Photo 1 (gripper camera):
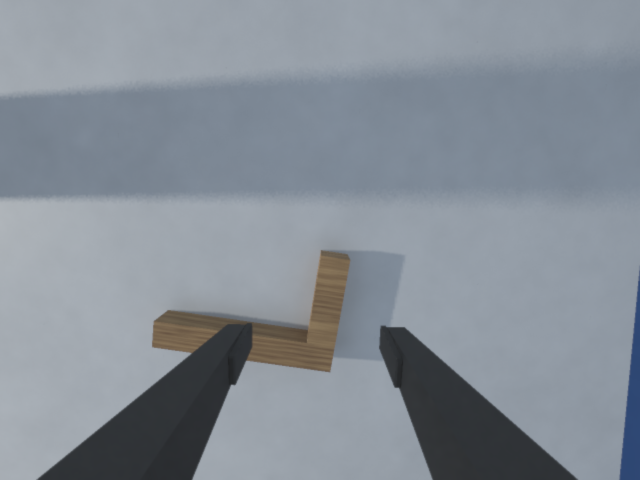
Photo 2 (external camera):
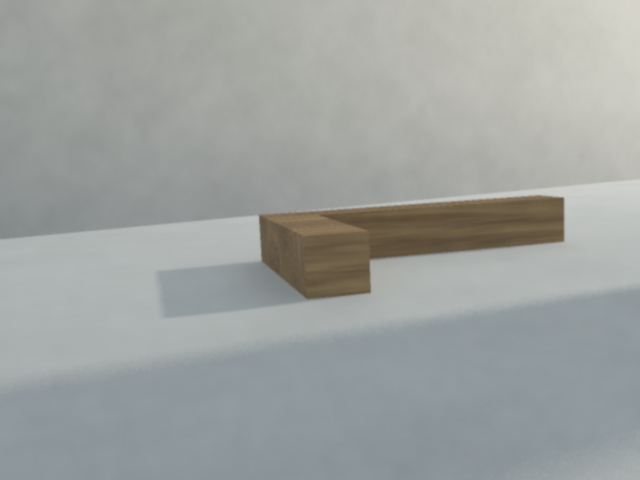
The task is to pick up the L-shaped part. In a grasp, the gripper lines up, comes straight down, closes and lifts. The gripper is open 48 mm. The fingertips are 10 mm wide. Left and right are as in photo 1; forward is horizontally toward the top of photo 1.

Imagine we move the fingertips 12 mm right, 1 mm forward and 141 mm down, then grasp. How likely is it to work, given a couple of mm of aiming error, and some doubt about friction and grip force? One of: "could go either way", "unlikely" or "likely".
likely

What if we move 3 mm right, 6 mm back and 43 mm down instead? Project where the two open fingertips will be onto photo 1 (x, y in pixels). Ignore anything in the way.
[276, 304] and [366, 306]

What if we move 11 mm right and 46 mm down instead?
[293, 291] and [381, 293]

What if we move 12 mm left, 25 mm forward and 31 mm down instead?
[240, 252] and [341, 254]

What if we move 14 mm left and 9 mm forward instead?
[213, 312] and [341, 314]
